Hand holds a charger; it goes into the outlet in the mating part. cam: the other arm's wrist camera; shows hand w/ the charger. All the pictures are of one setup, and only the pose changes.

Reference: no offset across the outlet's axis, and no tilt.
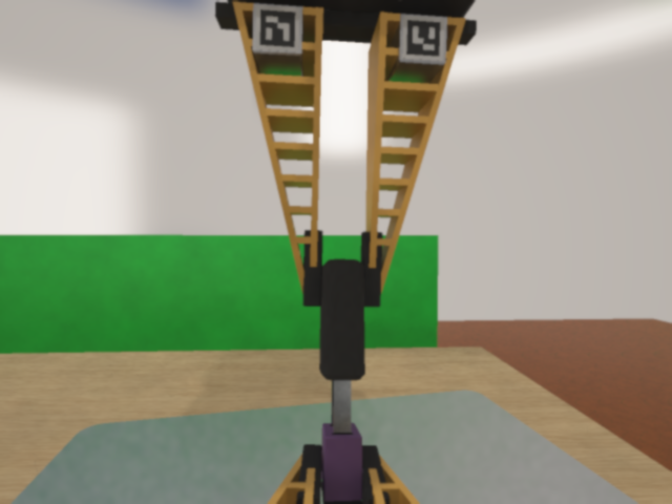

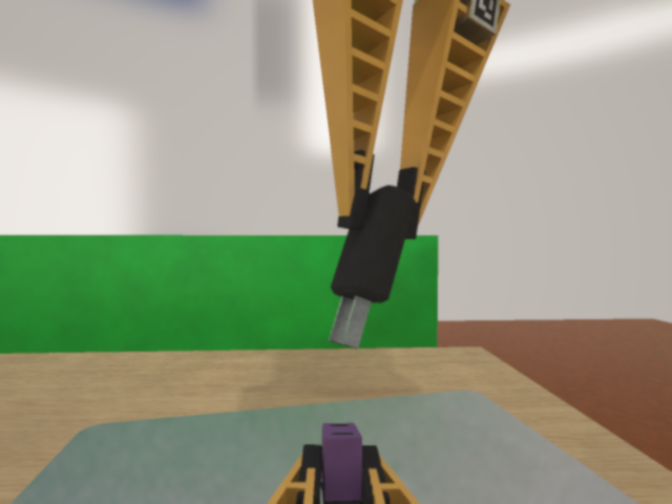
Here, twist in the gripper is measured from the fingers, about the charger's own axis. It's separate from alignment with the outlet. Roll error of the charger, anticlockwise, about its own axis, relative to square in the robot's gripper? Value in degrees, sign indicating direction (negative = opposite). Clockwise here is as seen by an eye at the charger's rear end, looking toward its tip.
-9
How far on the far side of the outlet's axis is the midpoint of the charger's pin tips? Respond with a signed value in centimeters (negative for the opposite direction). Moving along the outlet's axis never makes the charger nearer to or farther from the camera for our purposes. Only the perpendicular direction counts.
-0.61
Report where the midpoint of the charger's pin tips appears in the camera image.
[342, 344]

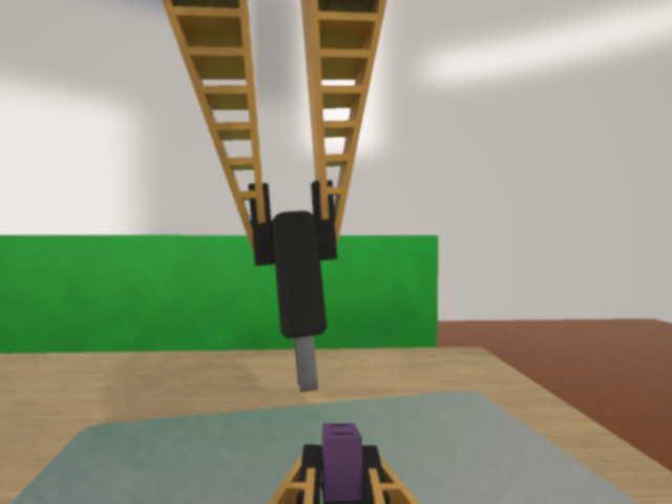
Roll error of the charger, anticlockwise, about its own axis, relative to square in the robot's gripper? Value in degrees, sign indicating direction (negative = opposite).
0
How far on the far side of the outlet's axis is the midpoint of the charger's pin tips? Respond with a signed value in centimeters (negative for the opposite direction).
-0.85
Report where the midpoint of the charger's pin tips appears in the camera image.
[307, 387]

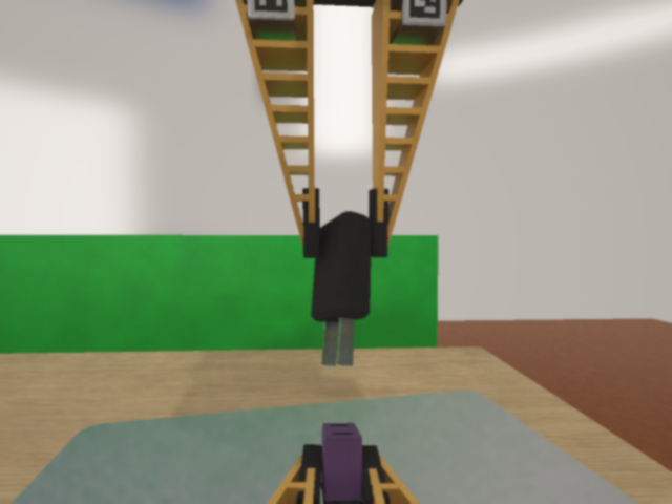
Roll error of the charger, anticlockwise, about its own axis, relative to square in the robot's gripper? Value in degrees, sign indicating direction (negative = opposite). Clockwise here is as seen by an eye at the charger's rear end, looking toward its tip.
26
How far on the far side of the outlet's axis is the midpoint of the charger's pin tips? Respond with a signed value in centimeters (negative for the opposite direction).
0.42
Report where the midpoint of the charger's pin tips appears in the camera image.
[336, 365]

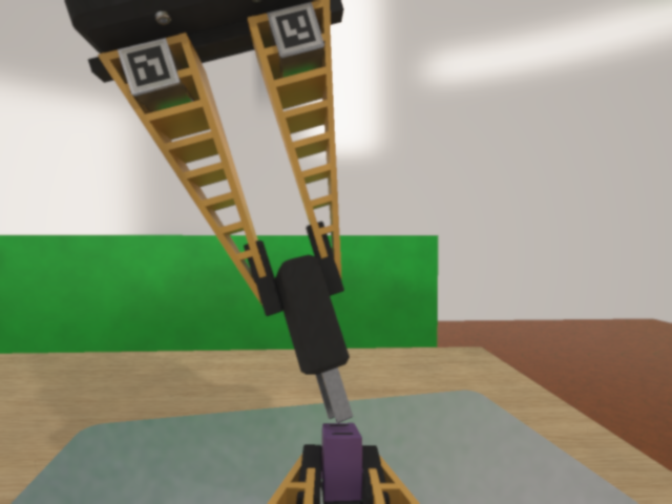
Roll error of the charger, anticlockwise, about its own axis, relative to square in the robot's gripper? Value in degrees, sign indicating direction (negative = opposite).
14
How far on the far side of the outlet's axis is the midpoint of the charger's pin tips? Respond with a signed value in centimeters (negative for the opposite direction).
0.16
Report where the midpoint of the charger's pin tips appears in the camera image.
[340, 418]

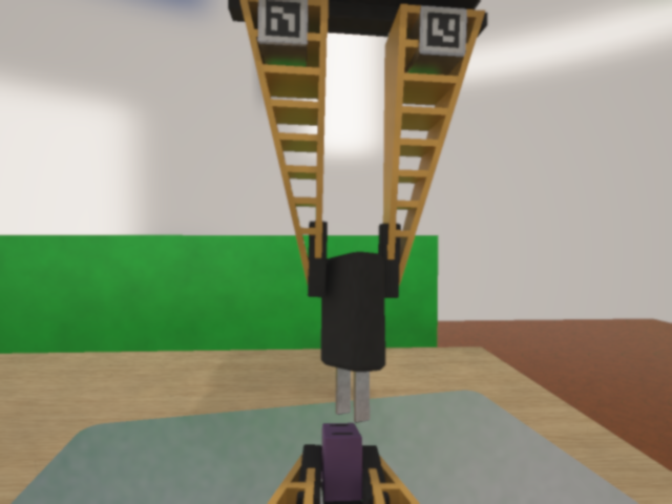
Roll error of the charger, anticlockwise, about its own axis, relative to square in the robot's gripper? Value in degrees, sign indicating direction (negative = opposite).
27
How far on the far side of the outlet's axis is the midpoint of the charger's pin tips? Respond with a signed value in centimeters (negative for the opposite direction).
0.25
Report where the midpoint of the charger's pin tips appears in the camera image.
[352, 417]
